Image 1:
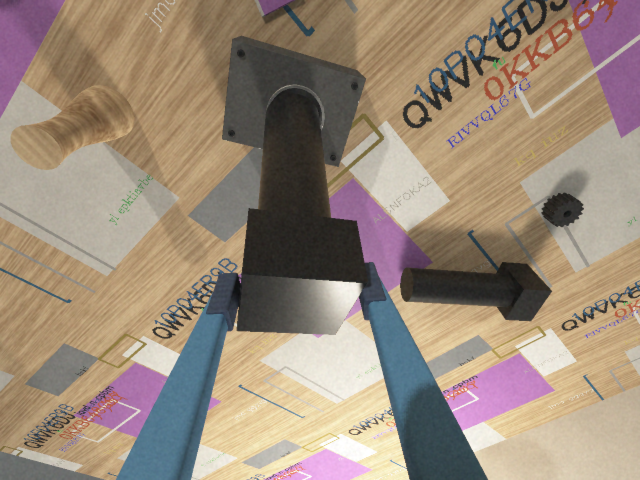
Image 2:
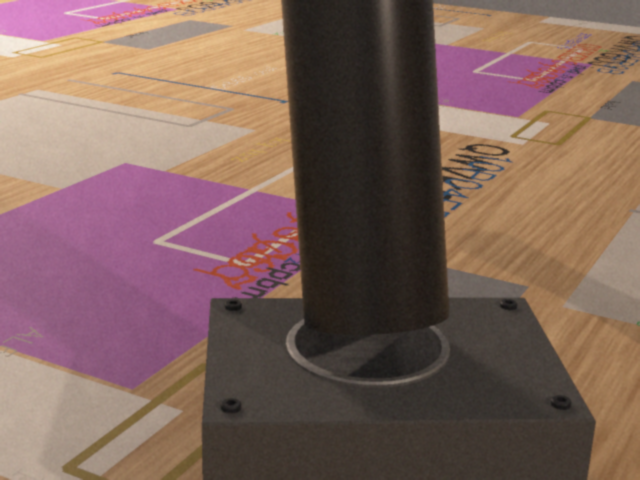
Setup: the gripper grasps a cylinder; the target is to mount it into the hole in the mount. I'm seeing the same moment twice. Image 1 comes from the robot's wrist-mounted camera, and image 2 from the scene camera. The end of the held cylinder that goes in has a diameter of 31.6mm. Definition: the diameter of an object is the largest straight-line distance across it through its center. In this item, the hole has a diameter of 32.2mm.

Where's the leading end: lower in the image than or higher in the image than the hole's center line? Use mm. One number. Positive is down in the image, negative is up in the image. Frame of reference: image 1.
0.0
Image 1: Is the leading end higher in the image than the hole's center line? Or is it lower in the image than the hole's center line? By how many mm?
0.0 mm
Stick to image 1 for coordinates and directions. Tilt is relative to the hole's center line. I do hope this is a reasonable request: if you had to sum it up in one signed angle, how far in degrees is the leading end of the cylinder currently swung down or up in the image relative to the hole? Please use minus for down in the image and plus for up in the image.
+16°
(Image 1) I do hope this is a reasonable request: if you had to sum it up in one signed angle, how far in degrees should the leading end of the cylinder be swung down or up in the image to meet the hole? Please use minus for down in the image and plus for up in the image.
-16°
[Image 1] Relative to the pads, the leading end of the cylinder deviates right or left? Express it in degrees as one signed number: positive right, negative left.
0
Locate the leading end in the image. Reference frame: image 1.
(292, 119)
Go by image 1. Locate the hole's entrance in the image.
(295, 117)
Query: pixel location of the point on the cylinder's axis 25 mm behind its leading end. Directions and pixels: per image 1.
(293, 143)
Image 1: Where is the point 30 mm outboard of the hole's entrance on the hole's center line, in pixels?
(295, 131)
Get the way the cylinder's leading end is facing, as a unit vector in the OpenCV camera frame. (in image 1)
[-0.06, -0.76, 0.64]
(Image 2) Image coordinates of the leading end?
(376, 318)
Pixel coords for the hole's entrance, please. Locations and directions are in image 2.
(368, 341)
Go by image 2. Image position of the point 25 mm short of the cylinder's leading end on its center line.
(369, 203)
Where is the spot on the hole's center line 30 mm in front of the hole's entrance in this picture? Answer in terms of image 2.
(374, 213)
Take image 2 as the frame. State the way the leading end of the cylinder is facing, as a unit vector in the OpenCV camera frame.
[0.07, 0.99, 0.13]
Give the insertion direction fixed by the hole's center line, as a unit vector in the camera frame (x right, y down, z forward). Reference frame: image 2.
[-0.03, 0.93, 0.38]
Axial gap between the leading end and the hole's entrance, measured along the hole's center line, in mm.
5.5 mm
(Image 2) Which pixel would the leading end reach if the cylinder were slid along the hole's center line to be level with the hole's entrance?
(375, 340)
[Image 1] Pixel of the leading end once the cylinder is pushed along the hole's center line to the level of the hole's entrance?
(292, 117)
